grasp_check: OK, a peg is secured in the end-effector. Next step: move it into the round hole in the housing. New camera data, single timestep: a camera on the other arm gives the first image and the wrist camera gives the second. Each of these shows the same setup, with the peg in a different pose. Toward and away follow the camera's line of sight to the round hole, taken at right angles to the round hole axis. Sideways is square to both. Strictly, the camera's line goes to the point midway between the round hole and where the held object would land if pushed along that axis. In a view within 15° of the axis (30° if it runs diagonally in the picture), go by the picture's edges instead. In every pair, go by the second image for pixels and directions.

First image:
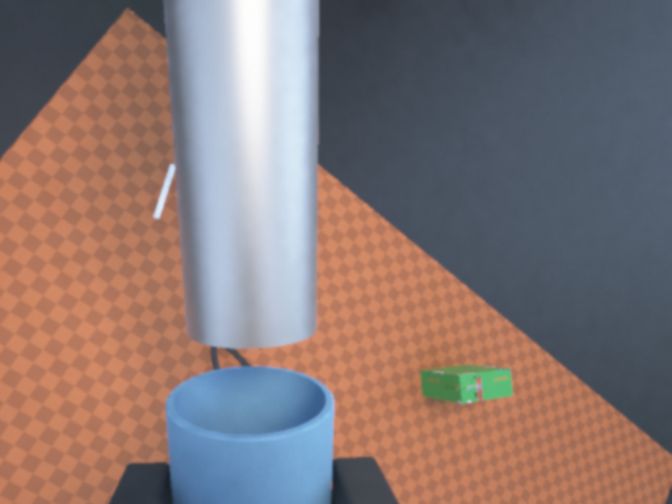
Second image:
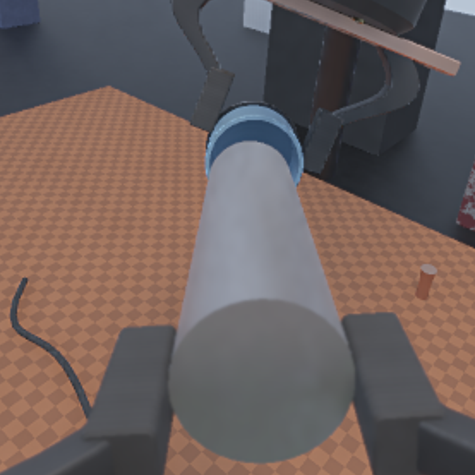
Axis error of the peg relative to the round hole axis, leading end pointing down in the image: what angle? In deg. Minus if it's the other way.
-1

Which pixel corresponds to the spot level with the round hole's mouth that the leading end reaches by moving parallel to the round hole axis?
x=249, y=170

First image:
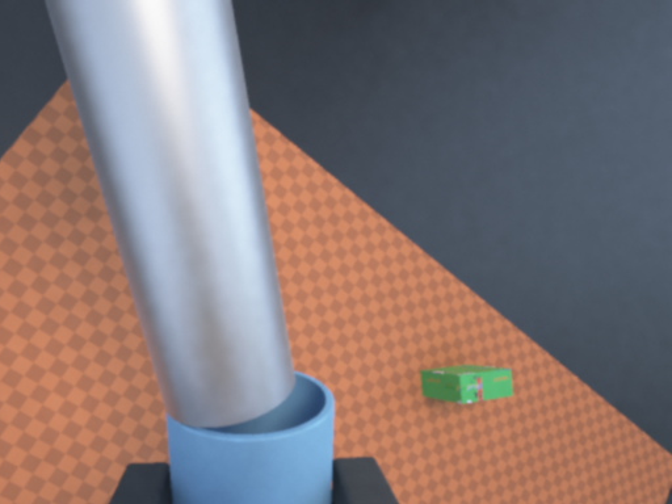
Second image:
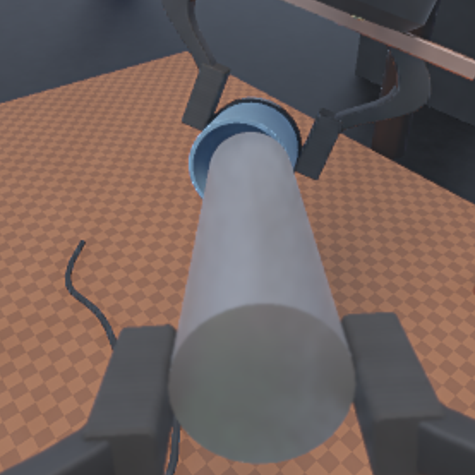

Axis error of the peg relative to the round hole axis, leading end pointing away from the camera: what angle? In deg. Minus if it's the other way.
6

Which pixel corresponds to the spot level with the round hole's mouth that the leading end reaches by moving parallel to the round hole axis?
x=251, y=169

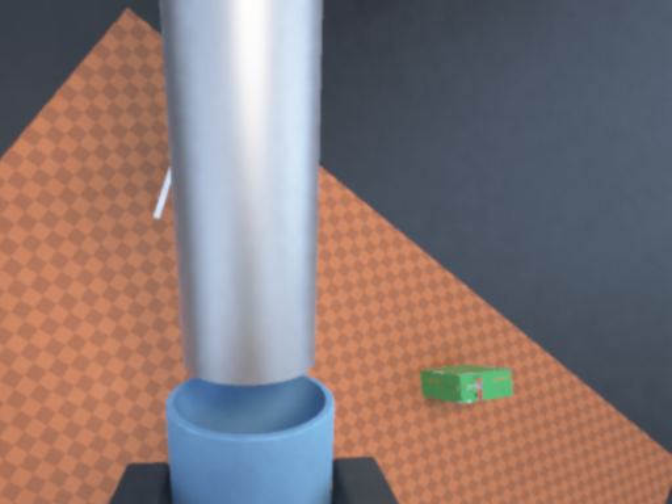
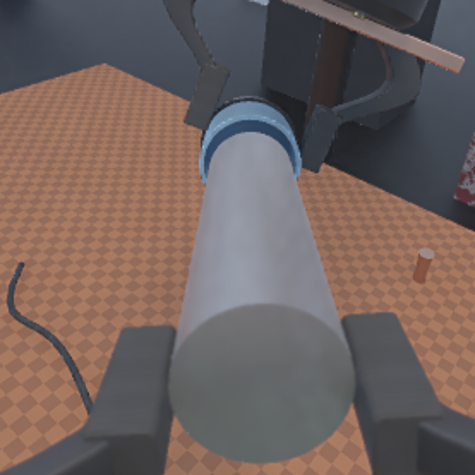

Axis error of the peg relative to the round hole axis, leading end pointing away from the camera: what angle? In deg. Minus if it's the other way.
0

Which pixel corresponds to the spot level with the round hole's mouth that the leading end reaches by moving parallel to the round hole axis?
x=250, y=164
